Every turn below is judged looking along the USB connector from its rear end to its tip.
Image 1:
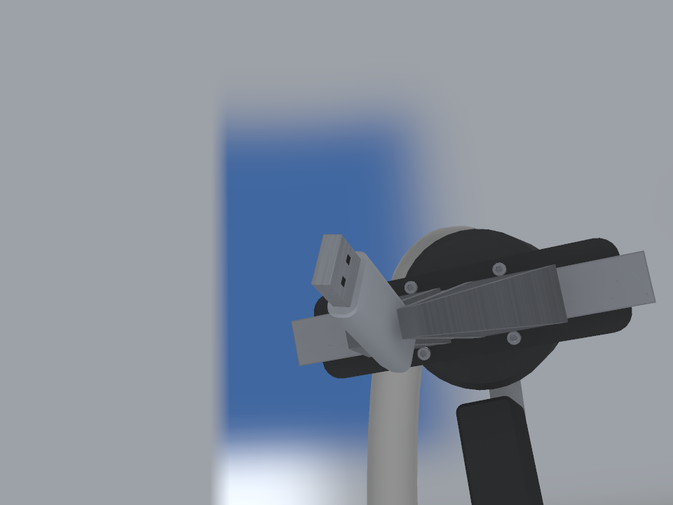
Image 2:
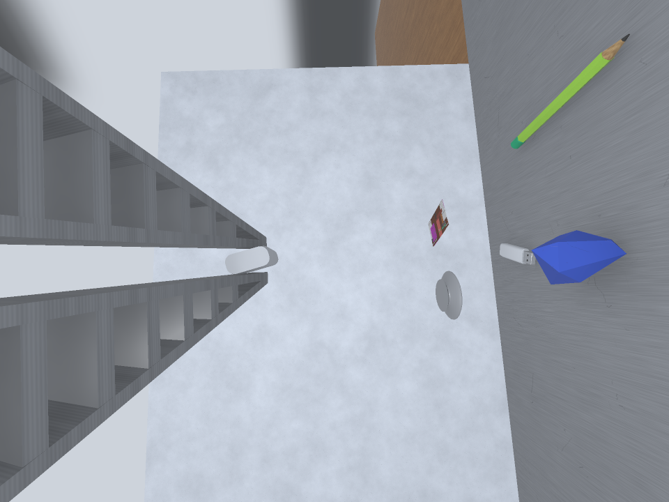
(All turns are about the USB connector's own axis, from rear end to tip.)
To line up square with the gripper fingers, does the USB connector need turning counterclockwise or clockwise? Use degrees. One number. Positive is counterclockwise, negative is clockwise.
-14

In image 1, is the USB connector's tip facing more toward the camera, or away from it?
Toward

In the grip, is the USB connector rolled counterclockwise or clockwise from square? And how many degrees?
Counterclockwise, 14°

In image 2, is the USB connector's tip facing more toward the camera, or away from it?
Away
